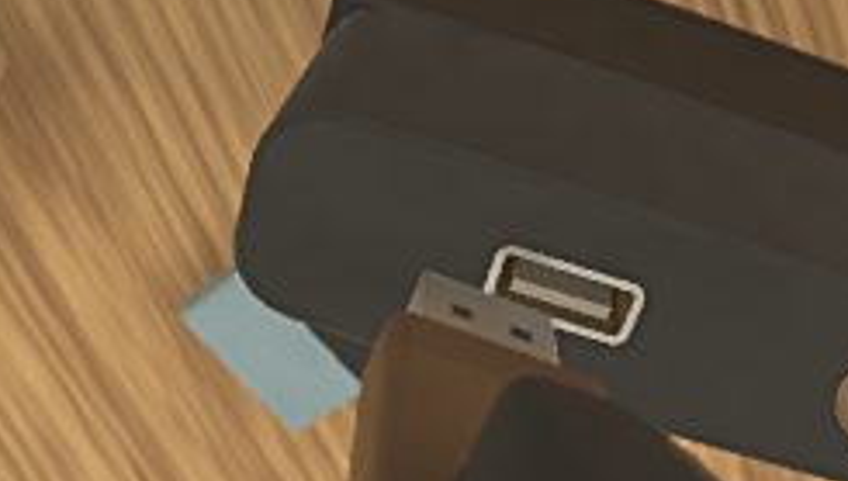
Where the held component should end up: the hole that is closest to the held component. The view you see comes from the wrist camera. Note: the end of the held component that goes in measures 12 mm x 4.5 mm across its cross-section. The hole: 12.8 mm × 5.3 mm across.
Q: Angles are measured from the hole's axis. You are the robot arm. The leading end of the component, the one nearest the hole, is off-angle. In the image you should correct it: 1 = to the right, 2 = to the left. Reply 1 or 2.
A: 1
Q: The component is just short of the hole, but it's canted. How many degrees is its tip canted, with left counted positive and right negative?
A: +6.3°
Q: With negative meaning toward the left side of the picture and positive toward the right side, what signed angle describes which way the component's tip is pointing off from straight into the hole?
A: -6.3°
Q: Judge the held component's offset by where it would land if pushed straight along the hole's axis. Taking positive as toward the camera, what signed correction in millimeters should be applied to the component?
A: -1.8 mm
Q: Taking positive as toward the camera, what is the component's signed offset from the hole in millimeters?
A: +1.8 mm
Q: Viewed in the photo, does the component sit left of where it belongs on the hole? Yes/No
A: Yes
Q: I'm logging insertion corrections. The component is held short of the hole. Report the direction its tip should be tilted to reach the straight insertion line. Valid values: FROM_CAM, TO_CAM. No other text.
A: TO_CAM
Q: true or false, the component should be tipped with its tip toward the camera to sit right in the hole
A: true
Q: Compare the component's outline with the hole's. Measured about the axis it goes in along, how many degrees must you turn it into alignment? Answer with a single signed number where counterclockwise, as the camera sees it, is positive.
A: +6.0 degrees
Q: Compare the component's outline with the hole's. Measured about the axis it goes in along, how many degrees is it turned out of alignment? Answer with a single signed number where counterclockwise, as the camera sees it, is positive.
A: -6.0 degrees
